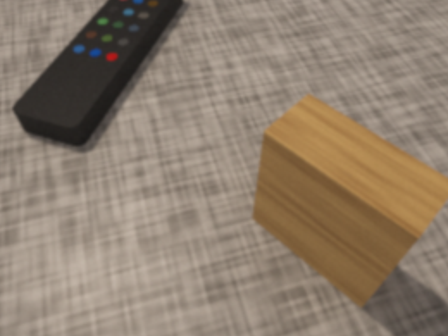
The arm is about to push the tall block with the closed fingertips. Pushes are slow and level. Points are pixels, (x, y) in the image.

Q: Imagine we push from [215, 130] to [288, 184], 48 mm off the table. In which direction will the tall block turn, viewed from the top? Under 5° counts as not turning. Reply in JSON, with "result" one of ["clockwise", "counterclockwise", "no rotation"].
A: {"result": "counterclockwise"}

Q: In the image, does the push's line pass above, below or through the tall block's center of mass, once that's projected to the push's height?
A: Below it

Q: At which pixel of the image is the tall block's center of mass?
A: [335, 204]

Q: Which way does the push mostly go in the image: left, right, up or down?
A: right
